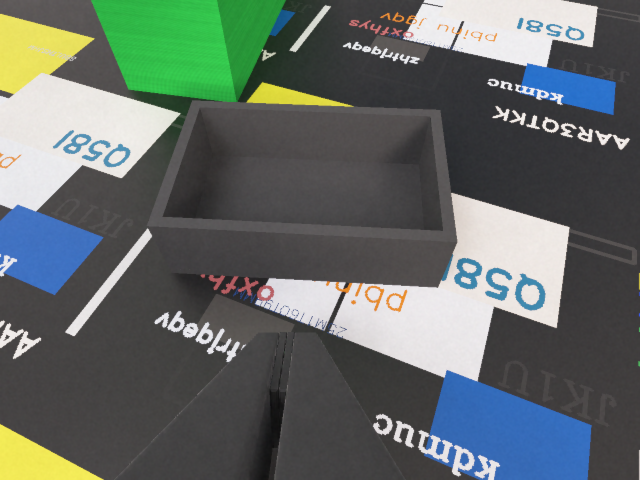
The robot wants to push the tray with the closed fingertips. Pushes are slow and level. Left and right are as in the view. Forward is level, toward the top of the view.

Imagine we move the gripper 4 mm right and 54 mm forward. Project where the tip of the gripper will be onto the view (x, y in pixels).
[304, 206]

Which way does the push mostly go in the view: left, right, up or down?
up

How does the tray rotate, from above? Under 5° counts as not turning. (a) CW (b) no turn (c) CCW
b

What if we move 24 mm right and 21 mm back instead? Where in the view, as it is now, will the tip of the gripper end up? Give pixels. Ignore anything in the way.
[379, 435]

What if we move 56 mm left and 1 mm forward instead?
[91, 352]

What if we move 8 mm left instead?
[258, 356]

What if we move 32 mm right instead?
[403, 356]

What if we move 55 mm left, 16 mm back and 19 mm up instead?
[35, 396]

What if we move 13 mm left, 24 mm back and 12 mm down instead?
[240, 458]
